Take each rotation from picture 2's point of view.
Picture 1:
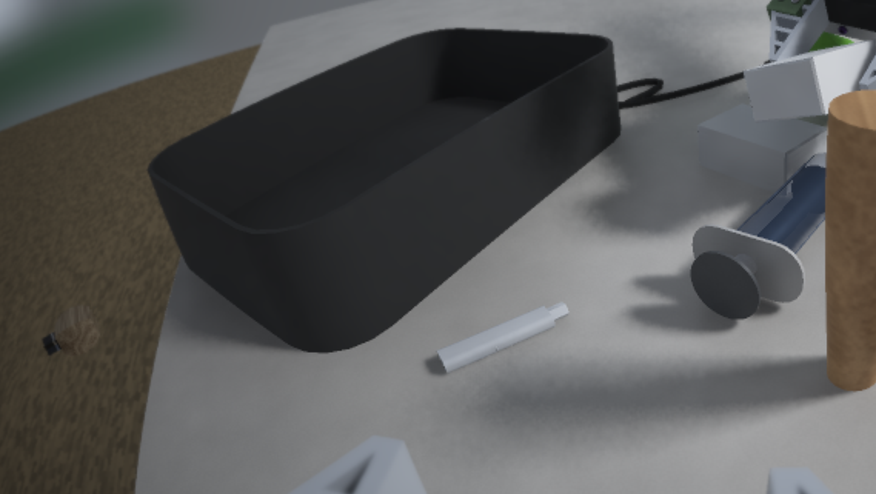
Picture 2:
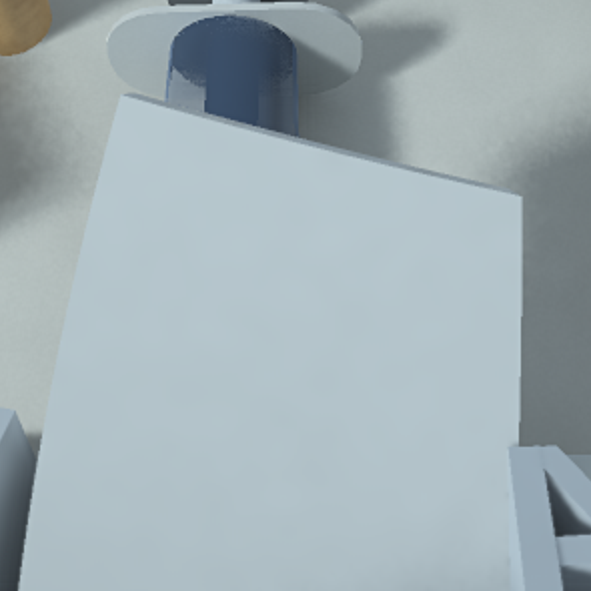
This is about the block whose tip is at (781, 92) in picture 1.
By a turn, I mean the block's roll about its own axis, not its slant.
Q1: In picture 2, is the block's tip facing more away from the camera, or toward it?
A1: away

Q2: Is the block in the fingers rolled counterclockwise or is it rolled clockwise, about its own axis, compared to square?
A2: clockwise
